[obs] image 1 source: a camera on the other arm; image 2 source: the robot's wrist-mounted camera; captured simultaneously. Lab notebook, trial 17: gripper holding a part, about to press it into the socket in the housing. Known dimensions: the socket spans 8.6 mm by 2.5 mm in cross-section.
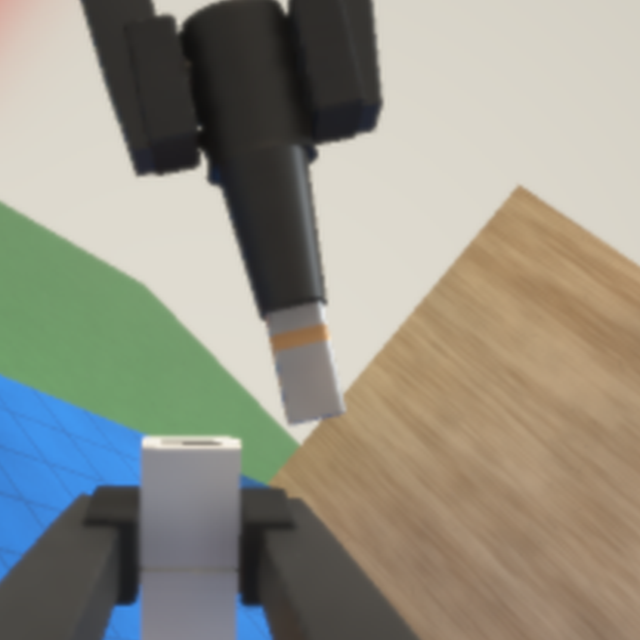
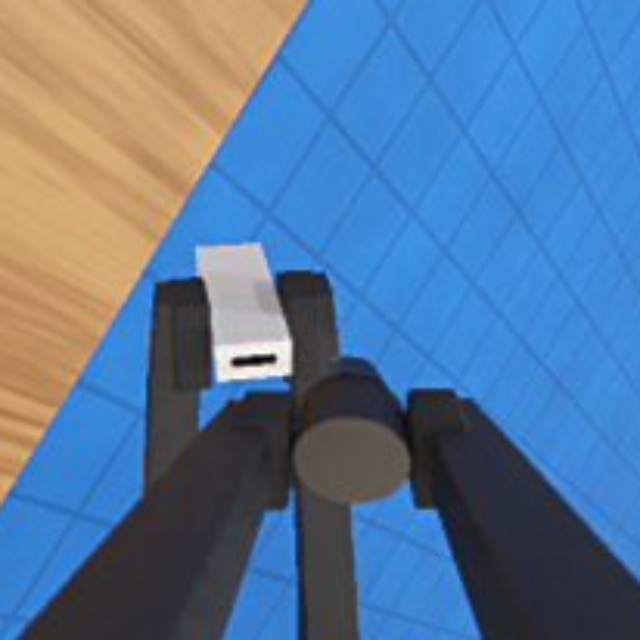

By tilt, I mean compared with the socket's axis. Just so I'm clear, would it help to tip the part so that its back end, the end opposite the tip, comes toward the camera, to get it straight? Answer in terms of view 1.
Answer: Yes

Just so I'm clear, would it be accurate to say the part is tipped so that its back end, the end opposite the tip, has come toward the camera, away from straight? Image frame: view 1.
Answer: No

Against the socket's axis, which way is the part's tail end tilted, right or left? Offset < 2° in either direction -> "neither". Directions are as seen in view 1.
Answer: Left
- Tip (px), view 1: (316, 418)
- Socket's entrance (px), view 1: (191, 442)
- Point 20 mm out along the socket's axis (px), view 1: (193, 297)
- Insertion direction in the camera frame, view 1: [-0.02, 0.98, 0.20]
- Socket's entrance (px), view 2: (253, 360)
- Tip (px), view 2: (350, 364)
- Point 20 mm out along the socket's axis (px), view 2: (270, 424)
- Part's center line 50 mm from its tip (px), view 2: (351, 439)
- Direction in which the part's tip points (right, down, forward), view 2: [0.01, -0.17, 0.99]
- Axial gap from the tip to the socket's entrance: 0.4 cm
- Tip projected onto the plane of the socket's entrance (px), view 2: (346, 354)
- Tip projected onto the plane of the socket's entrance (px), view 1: (315, 445)

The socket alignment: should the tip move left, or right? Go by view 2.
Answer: Left

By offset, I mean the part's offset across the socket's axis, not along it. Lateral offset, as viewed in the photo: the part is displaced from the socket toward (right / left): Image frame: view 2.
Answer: Right
